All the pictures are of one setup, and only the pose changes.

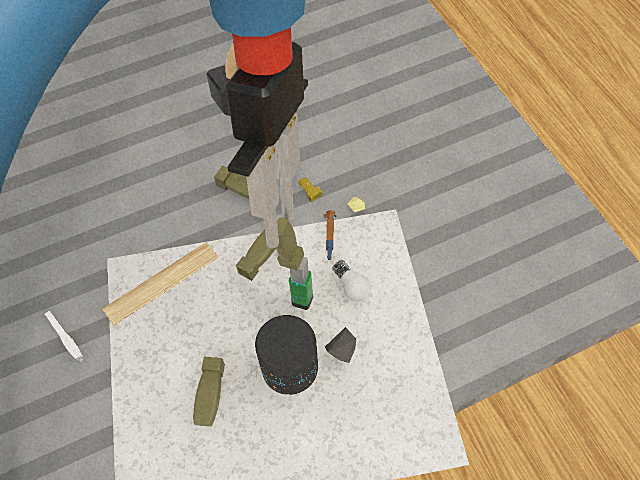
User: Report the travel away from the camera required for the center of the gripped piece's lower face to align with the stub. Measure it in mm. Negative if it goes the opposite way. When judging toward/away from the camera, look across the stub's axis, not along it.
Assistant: 0.2
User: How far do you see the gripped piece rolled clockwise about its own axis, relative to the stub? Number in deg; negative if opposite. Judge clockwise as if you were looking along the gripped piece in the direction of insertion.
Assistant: 2
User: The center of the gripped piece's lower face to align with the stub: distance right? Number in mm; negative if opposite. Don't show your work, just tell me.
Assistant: 5.9
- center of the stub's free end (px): (298, 262)
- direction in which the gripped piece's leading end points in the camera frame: [0.12, 0.47, 0.87]

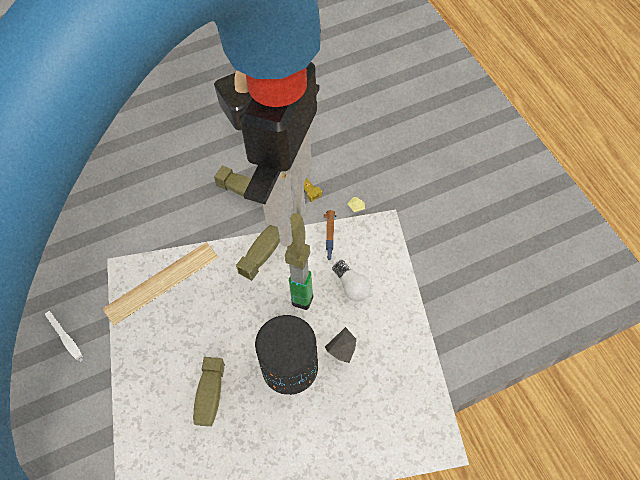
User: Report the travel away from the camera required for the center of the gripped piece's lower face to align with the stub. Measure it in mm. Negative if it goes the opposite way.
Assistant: 0.0
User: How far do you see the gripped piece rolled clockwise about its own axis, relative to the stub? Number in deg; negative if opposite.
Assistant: 0
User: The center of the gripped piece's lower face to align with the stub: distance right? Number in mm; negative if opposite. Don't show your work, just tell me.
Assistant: 0.0
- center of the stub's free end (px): (298, 262)
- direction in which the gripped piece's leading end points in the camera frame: [0.03, 0.51, 0.86]
